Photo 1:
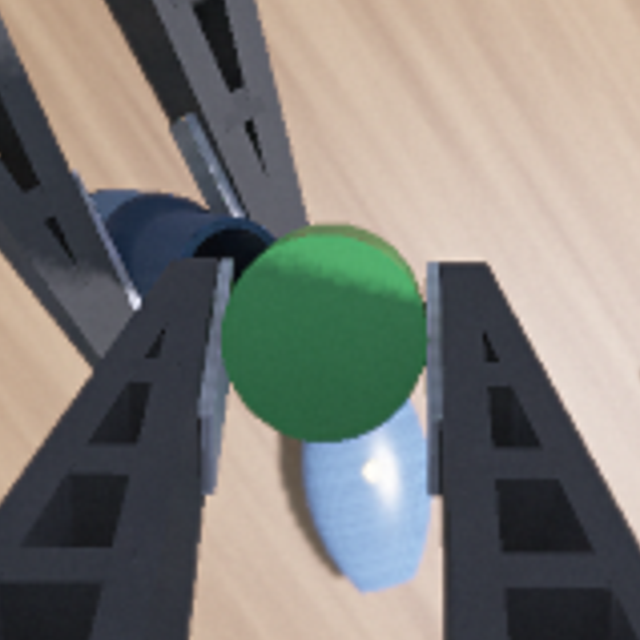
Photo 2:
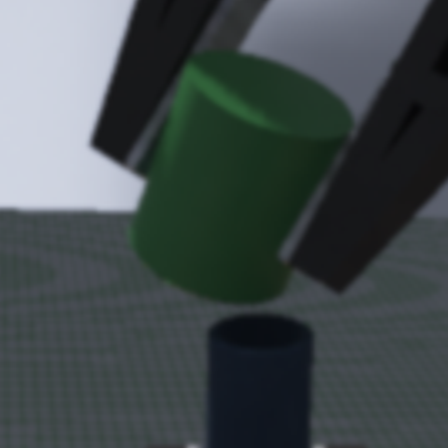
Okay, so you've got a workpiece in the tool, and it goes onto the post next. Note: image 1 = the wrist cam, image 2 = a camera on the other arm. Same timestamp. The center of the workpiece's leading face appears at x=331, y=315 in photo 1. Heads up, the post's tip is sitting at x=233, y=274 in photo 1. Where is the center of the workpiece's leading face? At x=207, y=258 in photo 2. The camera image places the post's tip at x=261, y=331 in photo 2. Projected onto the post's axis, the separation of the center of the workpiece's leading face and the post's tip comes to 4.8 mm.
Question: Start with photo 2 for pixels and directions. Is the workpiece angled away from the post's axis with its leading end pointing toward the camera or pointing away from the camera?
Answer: away

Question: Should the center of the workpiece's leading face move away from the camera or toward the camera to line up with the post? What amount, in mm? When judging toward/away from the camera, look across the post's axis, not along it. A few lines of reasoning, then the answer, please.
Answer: Photo 2: leading end at x=207, y=258, post at x=261, y=331
Photo 1: leading end at x=331, y=315, post at x=233, y=274
Let g be the gap along the axis, d the offset away from photo 2's camera, and s the offset to the right in photo 2
s ≈ -5.2 mm
In photo 2 it looks 7.0 mm out along the axis: 0.92 g + 0.39 d + 0.01 s = 7.0
In photo 1 it looks 1.6 mm across the axis (down is positive): 0.76 d + 0.65 s = 1.6
Solving: g = 4.9 mm, d = 6.6 mm
Final answer: toward, 6.6 mm

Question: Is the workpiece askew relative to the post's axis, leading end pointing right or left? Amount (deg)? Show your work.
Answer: Leading end at x=207, y=258
10 mm back along its center line: x=241, y=171
If it were straight, that would be at x=209, y=160
The difference has a component of 32.4 px right
At about 10.55 px/mm, that's 32.4 / 10.55 = 3.1 mm
Its rear end leans asin(3.1 / 10) = 18° that way, so its leading end points left
Final answer: left, 18°

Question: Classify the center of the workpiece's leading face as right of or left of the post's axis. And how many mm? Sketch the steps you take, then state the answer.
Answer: Leading end at x=207, y=258, post at x=261, y=331
Gap along the axis ≈ 4.8 mm
Pushed straight on, it lands at x=207, y=304
Its miss has a component of 54.3 px left
Scale that way ≈ 10.39 px/mm
Offset = 54.3 / 10.39 = 5.2 mm
Final answer: left, 5.2 mm
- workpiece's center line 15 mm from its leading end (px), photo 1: x=325, y=333
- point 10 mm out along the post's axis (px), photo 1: x=264, y=281
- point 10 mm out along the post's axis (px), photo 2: x=263, y=232
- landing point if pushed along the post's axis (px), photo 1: x=315, y=311

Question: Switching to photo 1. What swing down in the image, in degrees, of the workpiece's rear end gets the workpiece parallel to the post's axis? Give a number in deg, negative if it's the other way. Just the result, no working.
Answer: -6
